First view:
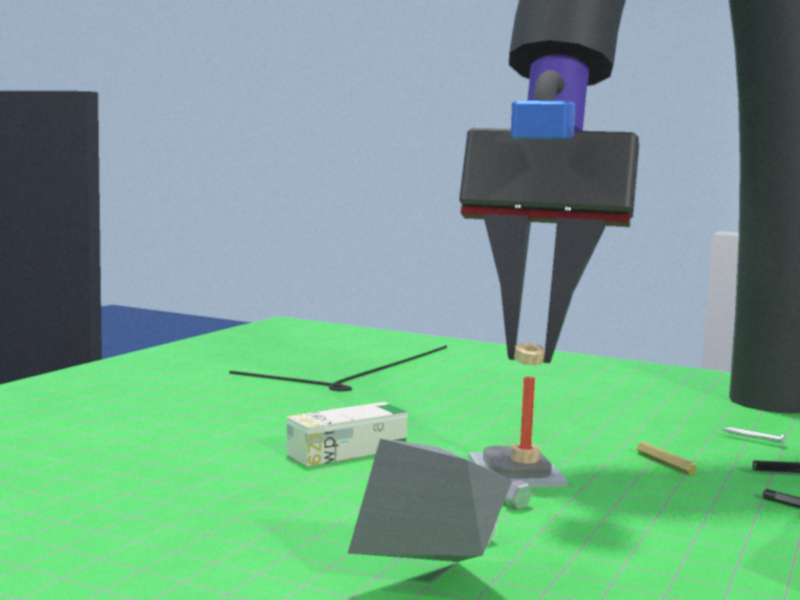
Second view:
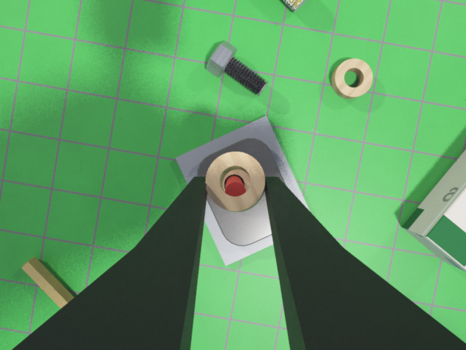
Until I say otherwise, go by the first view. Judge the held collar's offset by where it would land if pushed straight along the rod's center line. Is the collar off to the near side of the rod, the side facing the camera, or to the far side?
near
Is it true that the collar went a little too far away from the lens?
No
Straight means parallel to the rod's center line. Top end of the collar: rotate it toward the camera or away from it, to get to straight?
Away
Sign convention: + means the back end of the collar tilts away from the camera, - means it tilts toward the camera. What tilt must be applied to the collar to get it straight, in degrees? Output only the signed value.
+11
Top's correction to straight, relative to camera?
11° away from the camera.
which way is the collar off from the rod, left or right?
left
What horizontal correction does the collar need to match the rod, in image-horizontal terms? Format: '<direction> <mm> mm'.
right 1.0 mm
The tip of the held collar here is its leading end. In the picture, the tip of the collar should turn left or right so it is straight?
right
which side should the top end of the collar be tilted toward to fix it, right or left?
left
